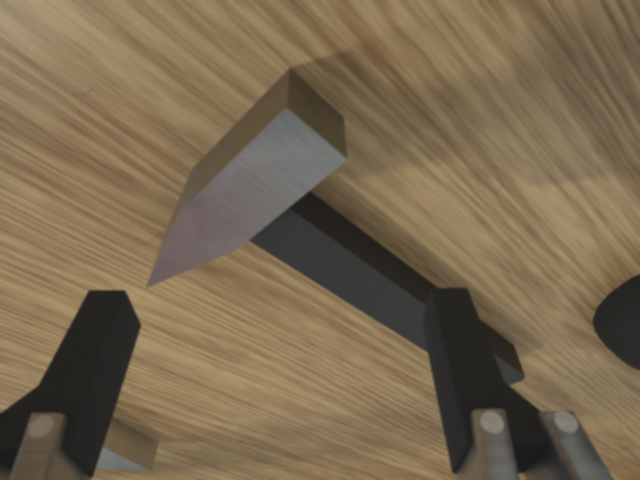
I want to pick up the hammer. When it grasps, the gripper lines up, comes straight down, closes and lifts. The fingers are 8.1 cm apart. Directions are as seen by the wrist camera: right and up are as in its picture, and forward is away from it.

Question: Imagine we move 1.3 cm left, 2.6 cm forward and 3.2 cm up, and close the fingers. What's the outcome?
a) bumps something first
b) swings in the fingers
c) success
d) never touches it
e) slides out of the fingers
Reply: c
